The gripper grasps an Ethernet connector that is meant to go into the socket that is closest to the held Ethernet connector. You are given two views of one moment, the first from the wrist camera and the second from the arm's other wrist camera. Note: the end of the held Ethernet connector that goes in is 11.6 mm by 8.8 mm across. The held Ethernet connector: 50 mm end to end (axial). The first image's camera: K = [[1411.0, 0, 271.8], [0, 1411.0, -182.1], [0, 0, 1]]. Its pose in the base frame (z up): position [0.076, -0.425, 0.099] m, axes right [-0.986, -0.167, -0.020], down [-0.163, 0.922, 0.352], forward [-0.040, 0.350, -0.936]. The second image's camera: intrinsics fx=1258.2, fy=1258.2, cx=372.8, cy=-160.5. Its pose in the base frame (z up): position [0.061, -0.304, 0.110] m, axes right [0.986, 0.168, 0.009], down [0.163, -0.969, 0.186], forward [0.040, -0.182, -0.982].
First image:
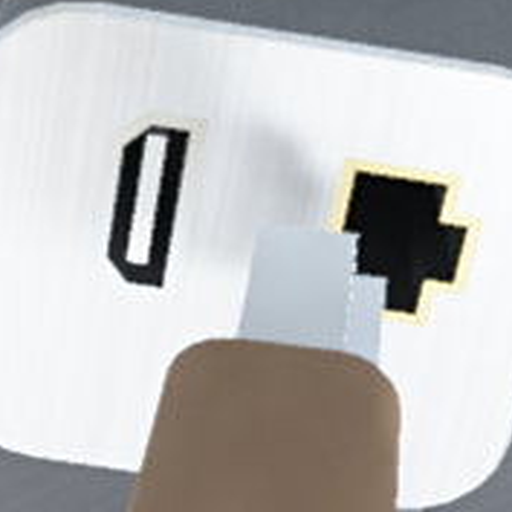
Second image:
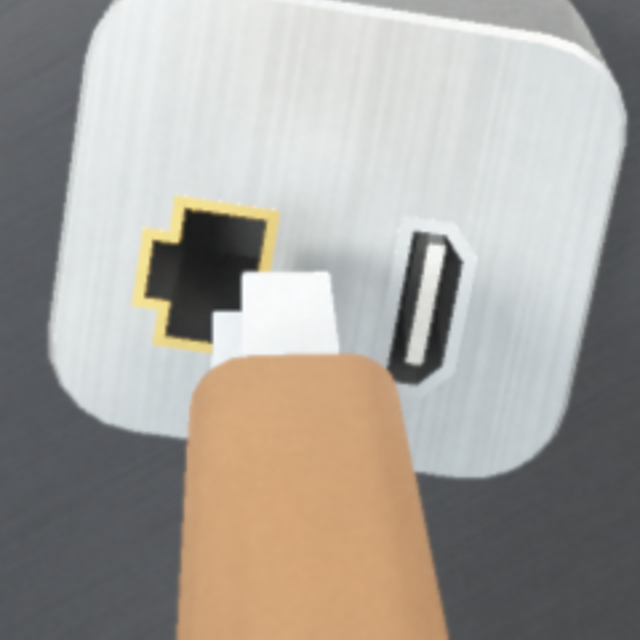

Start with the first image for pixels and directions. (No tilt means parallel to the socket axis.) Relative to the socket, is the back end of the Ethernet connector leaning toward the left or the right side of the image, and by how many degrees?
Toward the left side, 6 degrees
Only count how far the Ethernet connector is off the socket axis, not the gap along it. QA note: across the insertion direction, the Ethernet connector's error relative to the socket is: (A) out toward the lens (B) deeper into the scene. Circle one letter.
A
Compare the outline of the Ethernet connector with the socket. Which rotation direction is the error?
Counterclockwise
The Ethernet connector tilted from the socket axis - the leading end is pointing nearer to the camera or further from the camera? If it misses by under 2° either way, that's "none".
none
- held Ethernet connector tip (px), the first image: [303, 297]
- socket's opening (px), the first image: [386, 243]
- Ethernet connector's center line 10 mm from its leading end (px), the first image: [287, 401]
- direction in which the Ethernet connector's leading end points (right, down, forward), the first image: [0.12, -0.33, 0.94]
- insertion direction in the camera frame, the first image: [0.02, -0.35, 0.94]
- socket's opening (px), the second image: [215, 278]
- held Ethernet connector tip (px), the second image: [283, 338]
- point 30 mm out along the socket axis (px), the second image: [159, 539]
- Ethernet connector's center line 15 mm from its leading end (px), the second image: [292, 469]
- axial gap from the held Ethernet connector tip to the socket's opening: 7 mm
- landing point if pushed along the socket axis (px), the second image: [288, 289]
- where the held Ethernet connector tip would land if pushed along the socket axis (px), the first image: [303, 231]
